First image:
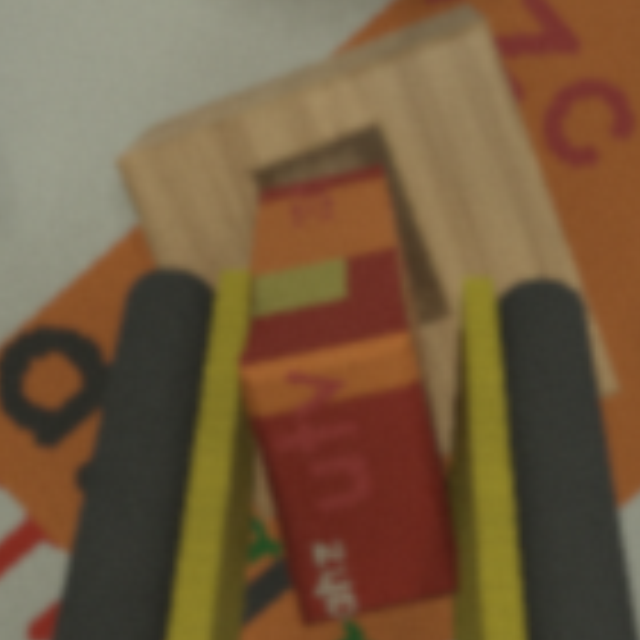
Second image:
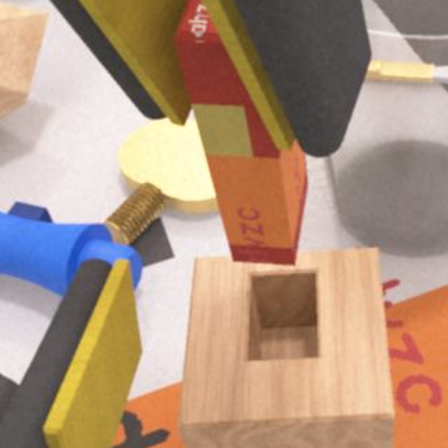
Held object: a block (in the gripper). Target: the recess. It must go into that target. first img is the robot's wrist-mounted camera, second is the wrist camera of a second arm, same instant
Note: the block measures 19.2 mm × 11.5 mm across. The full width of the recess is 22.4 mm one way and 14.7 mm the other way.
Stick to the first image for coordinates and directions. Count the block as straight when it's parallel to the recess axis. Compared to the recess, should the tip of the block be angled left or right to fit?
Right.
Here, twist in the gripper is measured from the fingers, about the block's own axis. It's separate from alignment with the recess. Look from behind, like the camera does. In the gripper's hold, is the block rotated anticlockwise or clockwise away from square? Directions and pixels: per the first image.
It's rotated anticlockwise by 14 degrees.
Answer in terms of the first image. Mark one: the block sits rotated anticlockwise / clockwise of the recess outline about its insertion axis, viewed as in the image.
clockwise
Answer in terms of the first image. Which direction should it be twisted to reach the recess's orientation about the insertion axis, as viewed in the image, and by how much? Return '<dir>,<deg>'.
counterclockwise,8
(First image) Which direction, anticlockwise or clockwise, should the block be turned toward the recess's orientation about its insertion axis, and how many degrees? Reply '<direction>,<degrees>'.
anticlockwise,8
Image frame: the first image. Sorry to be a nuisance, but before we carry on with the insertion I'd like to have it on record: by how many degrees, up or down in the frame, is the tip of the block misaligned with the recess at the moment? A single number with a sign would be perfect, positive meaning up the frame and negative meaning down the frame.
+5°
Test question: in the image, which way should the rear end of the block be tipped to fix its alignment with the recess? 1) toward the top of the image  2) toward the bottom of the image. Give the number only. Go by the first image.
1
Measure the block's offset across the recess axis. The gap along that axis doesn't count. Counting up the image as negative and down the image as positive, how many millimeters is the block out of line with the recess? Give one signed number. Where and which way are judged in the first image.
-2 mm
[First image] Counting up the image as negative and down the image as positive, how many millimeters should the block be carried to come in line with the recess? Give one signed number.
+2 mm
